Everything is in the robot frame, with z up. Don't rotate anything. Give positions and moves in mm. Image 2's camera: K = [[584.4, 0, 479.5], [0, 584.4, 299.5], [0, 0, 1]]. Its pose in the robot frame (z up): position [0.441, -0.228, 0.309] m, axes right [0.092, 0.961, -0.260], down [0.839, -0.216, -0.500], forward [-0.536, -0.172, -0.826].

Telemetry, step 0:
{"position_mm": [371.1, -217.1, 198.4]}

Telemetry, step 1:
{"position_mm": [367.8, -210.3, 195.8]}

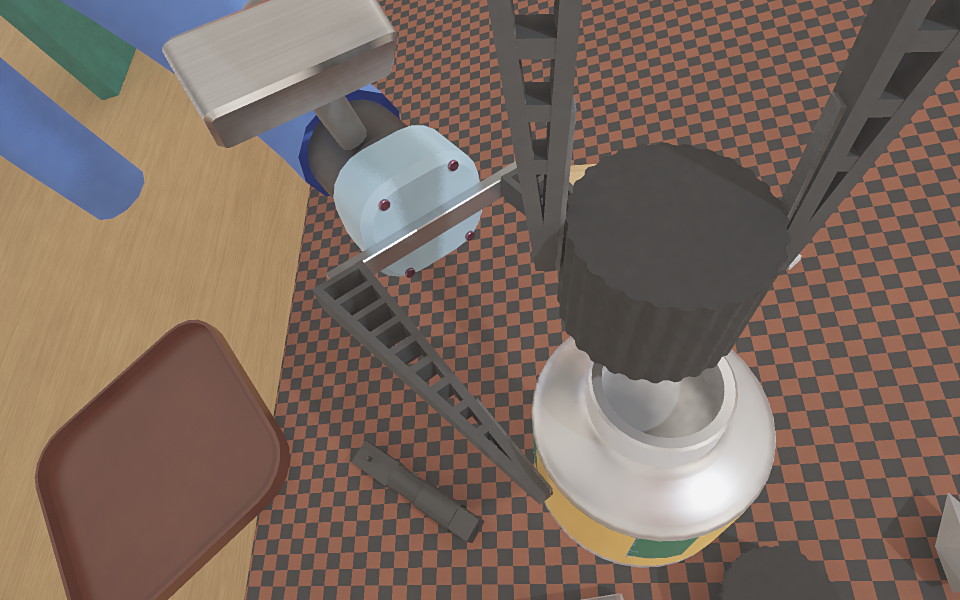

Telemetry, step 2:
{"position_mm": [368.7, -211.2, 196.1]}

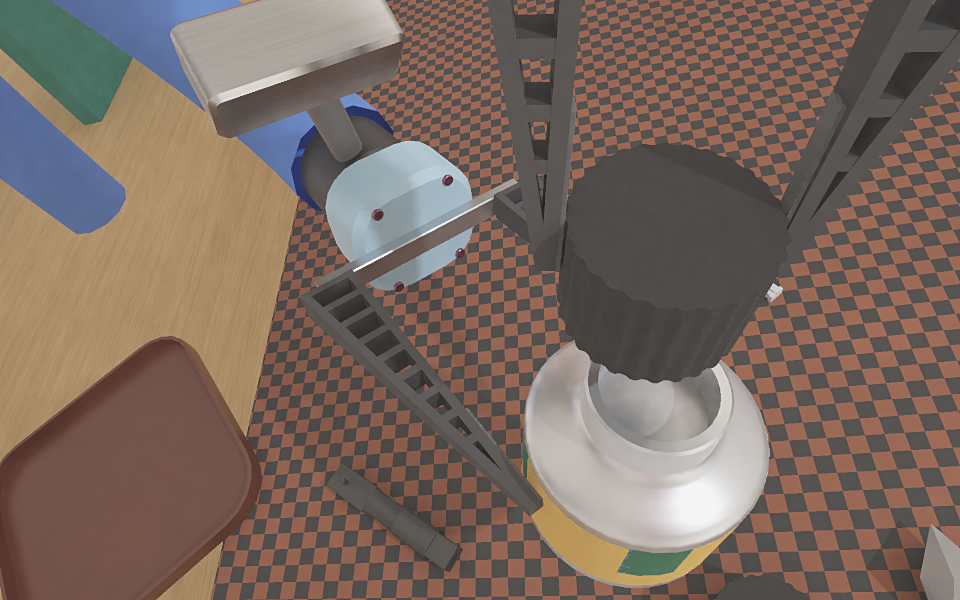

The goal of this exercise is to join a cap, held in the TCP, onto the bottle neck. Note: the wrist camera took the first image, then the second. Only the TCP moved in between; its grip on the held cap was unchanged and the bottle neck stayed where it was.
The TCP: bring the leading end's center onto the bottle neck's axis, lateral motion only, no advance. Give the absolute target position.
[379.2, -206.6, 196.0]

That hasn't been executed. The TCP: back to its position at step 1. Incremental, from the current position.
[-0.9, 0.9, -0.3]
